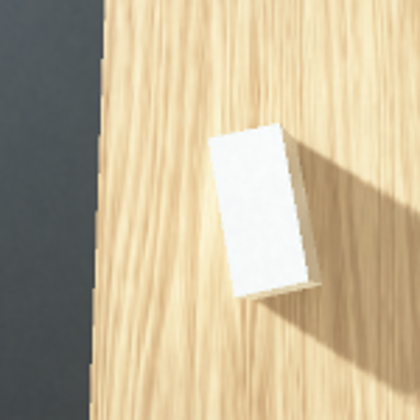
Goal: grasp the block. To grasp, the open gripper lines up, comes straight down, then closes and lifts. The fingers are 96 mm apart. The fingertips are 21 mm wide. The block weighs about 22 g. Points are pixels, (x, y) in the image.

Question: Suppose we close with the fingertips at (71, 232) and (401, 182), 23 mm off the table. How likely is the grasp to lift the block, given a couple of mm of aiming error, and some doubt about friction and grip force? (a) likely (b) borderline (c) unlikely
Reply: b
